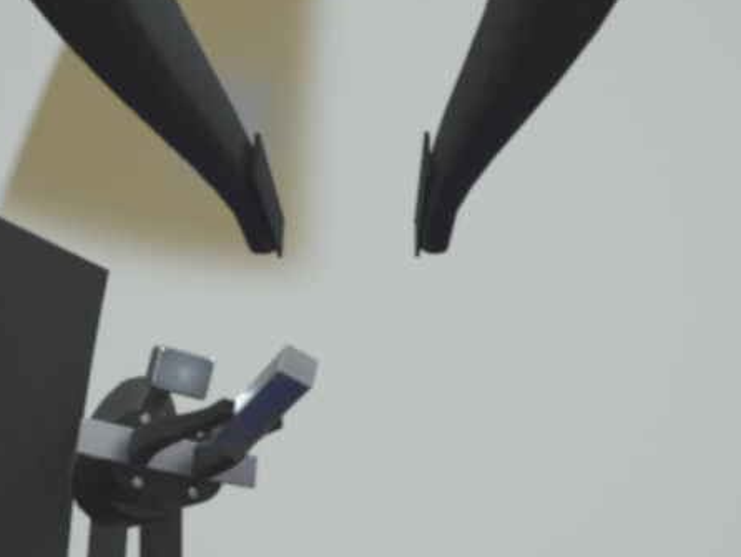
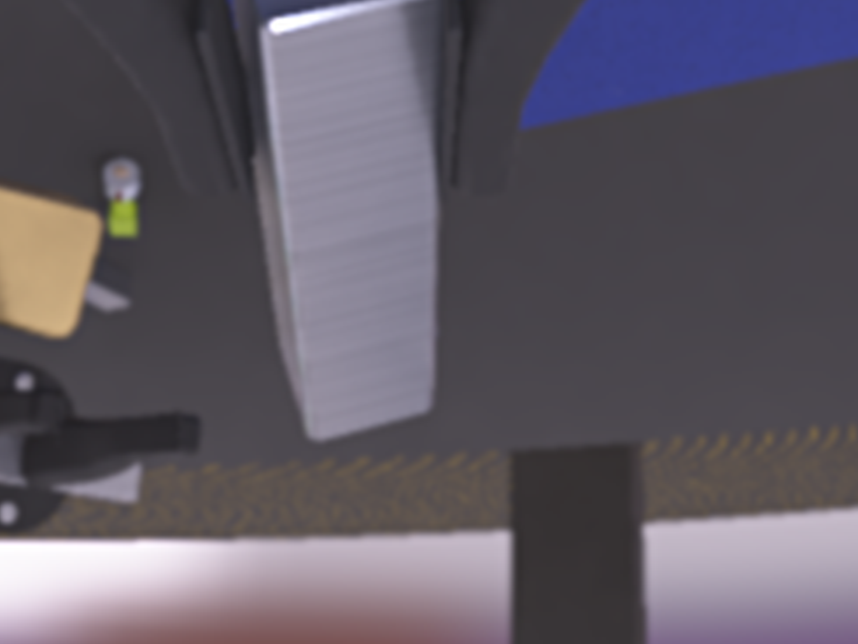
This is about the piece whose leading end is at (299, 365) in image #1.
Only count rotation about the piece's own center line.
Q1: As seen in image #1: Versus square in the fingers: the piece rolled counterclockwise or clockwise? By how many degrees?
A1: Clockwise, 17 degrees

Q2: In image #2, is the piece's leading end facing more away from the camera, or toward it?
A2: Away
